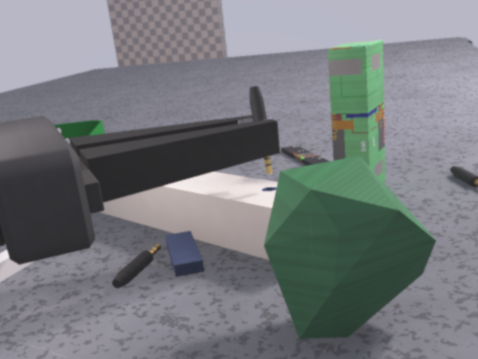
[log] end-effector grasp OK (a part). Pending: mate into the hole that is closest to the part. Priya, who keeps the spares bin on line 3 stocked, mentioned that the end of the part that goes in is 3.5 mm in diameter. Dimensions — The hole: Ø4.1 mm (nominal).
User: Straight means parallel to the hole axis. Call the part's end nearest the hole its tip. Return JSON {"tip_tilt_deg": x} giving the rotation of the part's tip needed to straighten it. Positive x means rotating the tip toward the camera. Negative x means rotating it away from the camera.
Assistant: {"tip_tilt_deg": -14.4}
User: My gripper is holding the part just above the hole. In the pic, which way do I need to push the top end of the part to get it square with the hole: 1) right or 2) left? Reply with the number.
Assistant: 1
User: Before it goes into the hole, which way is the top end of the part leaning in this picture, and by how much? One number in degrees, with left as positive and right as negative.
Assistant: 5.1°
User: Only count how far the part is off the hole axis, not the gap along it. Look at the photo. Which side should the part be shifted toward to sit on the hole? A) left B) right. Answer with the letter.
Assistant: A
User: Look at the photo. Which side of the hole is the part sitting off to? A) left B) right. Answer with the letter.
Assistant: B
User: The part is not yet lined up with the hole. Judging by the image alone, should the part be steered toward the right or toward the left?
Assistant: Toward the left
